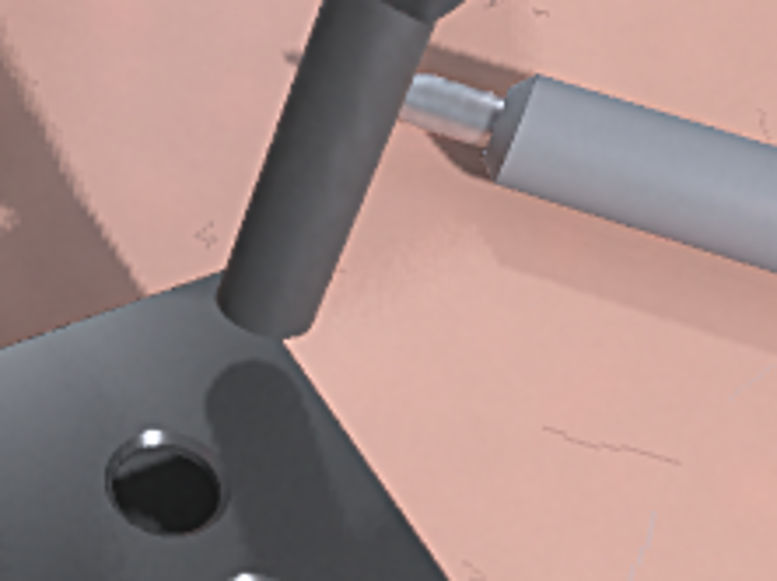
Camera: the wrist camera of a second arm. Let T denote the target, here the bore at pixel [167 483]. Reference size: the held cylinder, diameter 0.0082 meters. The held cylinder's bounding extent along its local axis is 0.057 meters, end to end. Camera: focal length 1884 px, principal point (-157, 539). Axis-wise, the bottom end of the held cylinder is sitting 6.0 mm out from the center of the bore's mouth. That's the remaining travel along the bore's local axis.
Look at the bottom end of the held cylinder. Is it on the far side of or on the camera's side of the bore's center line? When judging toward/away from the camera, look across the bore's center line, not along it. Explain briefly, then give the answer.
Leading end at (264, 308), bore at (167, 483)
Gap along the axis ≈ 6.0 mm
Pushed straight in, it lands at (250, 352)
Its miss has a component of 148.2 px away from the camera
Scale that way ≈ 9.78 px/mm
Offset = 148.2 / 9.78 = 15.2 mm
Final answer: Far side

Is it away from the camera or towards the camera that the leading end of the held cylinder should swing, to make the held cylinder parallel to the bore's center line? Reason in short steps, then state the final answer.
Leading end at (264, 308)
20 mm back along its center line: (347, 92)
If it were straight, that would be at (317, 135)
The difference has a component of 58.5 px away from the camera
At about 9.81 px/mm, that's 58.5 / 9.81 = 6.0 mm
Its top leans asin(6.0 / 20) = 17° that way, so its leading end points towards the camera
Final answer: Away

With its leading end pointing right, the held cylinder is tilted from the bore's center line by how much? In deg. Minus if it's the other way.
-4

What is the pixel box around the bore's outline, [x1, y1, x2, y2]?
[113, 438, 222, 529]

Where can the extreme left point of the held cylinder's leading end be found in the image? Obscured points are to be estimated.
(216, 292)

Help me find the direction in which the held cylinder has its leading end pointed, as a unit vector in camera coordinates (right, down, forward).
[-0.16, 0.72, 0.67]
